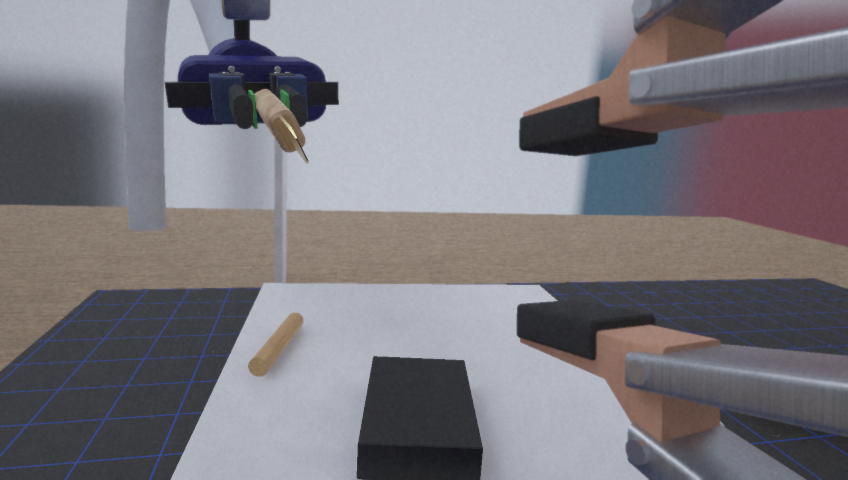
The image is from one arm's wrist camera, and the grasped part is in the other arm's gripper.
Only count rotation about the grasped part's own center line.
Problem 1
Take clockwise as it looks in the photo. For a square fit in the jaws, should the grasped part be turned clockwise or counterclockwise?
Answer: Clockwise
